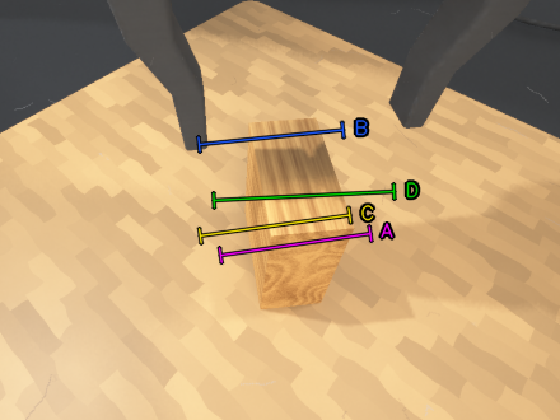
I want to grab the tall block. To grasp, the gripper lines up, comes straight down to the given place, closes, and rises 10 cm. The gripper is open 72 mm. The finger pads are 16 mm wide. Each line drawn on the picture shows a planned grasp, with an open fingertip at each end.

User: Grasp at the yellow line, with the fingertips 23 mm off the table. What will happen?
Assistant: It's held firmly, and lifts cleanly.
